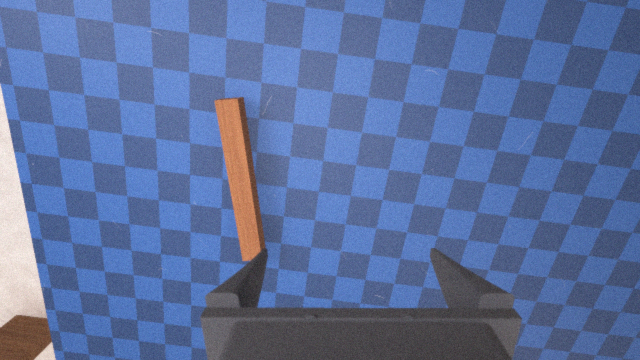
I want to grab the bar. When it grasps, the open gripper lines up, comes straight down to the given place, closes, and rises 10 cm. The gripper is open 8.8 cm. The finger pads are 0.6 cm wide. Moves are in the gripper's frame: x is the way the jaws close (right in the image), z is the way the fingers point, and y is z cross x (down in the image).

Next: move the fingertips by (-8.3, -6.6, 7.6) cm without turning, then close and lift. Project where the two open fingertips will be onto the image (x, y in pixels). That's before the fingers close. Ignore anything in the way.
(165, 113) and (288, 112)

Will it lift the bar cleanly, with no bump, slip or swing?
No

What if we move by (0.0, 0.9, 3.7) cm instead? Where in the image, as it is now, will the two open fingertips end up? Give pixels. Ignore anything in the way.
(278, 233) and (411, 233)

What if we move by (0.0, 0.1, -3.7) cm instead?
(252, 301) and (456, 302)

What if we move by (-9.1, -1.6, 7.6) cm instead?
(166, 180) and (281, 179)
